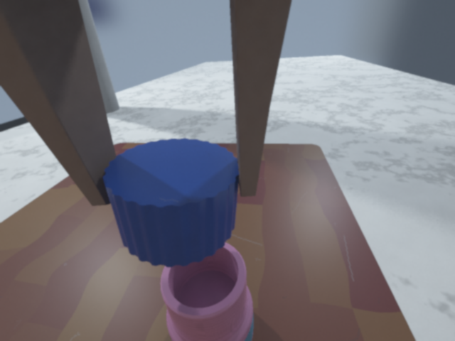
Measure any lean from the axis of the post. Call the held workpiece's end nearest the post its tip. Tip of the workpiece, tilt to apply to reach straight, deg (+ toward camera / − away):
3°
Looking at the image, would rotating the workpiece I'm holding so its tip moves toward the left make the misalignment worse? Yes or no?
Yes
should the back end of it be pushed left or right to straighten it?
left
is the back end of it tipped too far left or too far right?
right
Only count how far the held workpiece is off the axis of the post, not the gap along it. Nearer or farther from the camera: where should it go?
nearer
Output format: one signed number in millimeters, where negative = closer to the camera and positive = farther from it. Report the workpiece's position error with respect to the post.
7.4
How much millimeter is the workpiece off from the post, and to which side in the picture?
4.0 mm to the left
